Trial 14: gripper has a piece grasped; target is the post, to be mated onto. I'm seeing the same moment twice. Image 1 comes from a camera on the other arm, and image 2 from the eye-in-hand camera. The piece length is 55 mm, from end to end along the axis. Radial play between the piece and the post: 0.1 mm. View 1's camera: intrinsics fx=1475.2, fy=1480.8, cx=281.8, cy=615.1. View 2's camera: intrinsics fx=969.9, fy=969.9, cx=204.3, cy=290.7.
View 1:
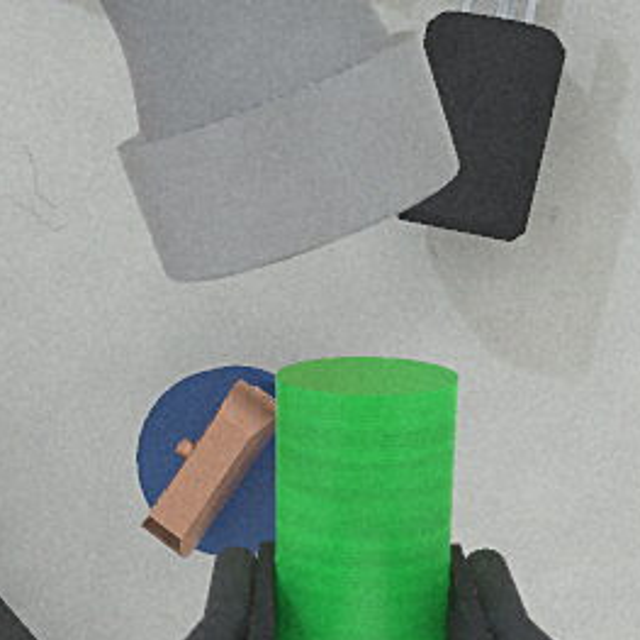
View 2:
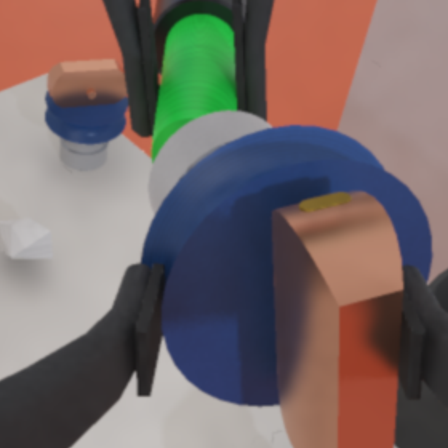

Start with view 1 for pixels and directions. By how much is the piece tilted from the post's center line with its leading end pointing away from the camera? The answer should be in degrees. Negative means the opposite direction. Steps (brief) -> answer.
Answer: If it were straight, the piece would be seen about 84° from end-on
It's seen about 81° from end-on
Its rear end leans 84 - 81 = 3° toward the camera, so its leading end points away from the camera
Answer: +3

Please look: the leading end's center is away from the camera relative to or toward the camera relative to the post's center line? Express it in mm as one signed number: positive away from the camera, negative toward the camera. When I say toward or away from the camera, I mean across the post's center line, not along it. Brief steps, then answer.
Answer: View 1: leading end at (311, 221), post at (367, 374)
View 2: leading end at (218, 179), post at (193, 156)
Let g be the gap along the axis, d the offset away from view 1's camera, and s the offset to the right in view 1
s ≈ -4.7 mm
In view 1 it looks 11.7 mm out along the axis: 0.98 g + 0.21 d = 11.7
In view 2 it looks 3.5 mm out along the axis: 0.52 g + 0.85 d + 0.09 s = 3.5
Solving: g = 12.6 mm, d = -3.1 mm
Answer: -3.1

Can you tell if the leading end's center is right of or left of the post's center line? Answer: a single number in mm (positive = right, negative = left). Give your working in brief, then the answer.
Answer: Leading end at (311, 221), post at (367, 374)
Gap along the axis ≈ 12.6 mm
Pushed straight on, it lands at (309, 382)
Its miss has a component of 57.6 px left
Scale that way ≈ 12.18 px/mm
Offset = 57.6 / 12.18 = 4.7 mm
Answer: -4.7
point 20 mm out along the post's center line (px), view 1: (374, 120)
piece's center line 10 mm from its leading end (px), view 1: (267, 94)
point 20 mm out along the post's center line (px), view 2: (189, 221)
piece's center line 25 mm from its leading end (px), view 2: (276, 257)
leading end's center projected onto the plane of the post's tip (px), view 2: (220, 139)

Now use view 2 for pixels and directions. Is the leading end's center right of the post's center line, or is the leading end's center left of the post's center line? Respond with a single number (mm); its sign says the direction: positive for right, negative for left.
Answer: +4.4
